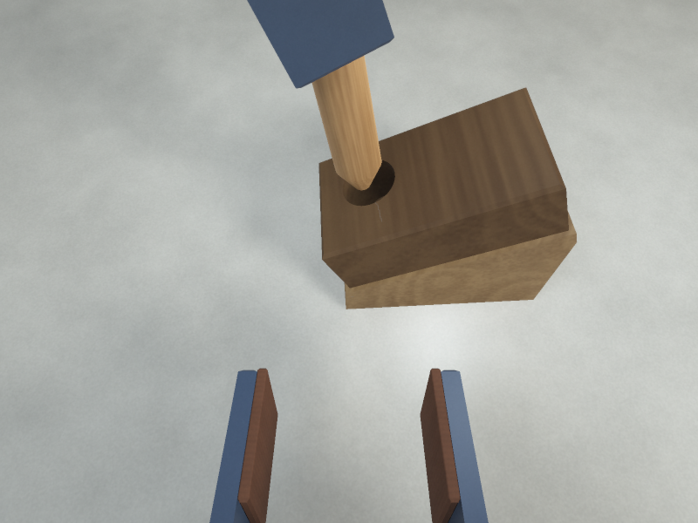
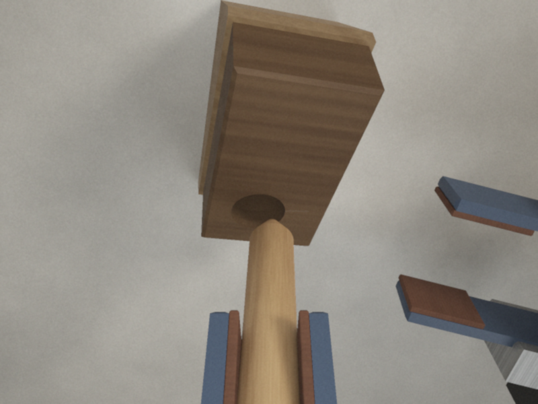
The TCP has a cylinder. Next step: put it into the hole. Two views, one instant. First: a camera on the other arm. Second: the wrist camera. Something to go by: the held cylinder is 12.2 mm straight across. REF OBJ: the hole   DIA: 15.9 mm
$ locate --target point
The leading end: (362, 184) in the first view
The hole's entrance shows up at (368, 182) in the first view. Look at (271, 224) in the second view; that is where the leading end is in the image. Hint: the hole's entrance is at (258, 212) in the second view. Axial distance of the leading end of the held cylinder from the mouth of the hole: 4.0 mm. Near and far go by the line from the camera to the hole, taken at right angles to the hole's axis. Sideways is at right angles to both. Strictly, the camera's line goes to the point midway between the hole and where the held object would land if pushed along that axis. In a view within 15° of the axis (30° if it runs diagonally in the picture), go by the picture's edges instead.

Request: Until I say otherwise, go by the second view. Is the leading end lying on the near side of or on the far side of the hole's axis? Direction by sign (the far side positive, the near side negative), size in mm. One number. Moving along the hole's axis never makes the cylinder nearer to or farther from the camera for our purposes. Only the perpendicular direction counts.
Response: 1

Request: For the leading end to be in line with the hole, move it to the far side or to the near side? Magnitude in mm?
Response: 1 mm to the near side

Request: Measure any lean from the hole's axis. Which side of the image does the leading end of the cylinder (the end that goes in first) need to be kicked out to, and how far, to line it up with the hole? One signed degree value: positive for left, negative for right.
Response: 4°

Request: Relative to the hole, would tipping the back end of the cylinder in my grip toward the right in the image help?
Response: Yes

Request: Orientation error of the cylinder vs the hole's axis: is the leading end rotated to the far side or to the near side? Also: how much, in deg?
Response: 15° to the far side
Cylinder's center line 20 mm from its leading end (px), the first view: (349, 122)
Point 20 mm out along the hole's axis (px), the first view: (338, 134)
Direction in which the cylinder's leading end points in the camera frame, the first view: [0.18, 0.61, 0.77]
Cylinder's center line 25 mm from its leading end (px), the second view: (270, 286)
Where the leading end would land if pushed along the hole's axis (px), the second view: (270, 214)
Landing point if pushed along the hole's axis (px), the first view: (368, 193)

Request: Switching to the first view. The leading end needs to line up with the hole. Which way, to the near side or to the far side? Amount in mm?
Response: 4 mm to the far side

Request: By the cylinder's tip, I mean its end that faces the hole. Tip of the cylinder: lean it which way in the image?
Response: Right

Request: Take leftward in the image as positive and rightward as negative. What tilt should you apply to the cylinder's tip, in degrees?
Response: -15°
